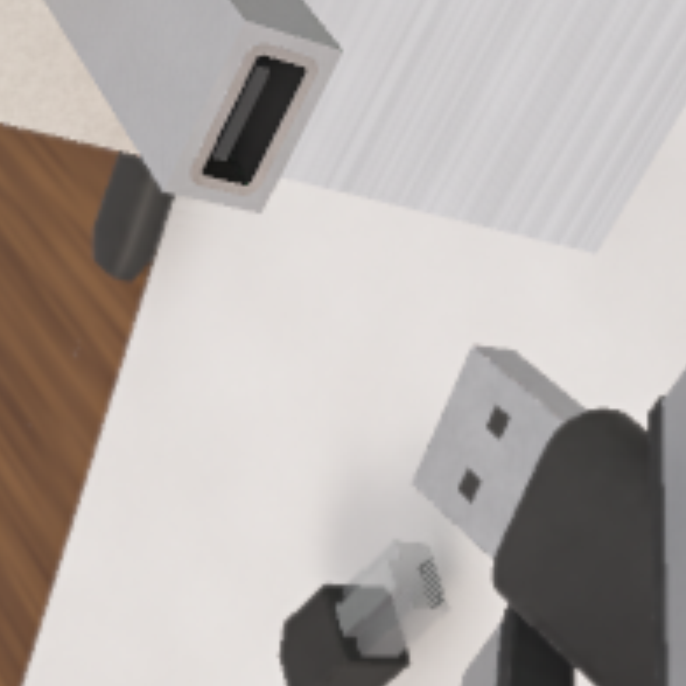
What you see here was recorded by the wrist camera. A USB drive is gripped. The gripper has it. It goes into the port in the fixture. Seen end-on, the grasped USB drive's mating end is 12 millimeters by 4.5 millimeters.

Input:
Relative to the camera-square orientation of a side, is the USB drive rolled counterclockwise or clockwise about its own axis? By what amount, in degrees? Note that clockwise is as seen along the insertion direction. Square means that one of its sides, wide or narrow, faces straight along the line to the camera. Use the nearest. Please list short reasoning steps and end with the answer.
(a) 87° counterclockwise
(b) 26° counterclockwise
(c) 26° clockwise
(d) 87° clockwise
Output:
Across its tip, its midline runs from x=431, y=484 to x=492, y=345
Square to the camera, that would run from x=407, y=476 to x=515, y=355
So it's rolled about 26° counterclockwise
So: b
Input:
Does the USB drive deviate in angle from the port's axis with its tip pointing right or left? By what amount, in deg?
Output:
Left, 10°
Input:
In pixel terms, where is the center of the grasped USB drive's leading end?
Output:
x=461, y=415
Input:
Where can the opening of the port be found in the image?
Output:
x=253, y=121
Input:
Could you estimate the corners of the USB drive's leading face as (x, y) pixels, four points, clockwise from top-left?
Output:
x=470, y=342, x=514, y=348, x=453, y=485, x=408, y=483
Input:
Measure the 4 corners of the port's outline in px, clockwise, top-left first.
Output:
x=258, y=53, x=308, y=67, x=249, y=186, x=199, y=174
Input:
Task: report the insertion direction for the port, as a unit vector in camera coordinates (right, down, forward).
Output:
[-0.52, -0.63, 0.58]
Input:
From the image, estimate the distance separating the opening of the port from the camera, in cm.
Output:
16.5 cm
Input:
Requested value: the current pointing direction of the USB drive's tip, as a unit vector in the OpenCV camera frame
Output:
[-0.65, -0.51, 0.56]
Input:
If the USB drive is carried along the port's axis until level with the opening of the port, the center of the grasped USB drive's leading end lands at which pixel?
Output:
x=253, y=122
